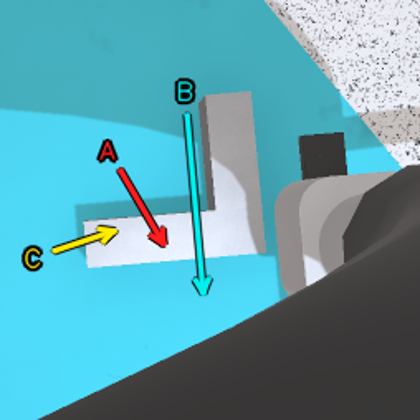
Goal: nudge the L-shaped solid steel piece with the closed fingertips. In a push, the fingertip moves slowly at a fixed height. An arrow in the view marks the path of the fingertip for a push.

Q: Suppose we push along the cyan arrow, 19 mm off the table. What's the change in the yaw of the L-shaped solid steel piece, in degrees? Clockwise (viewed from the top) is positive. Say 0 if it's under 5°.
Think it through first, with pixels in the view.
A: The push goes from [187, 115] to [203, 292].
In the view, it goes mostly down.
The center of mass is at [194, 202].
The push's line passes through the center of mass.
Pushing down, through the center of mass, slides it with almost no turn.
Answer: 0
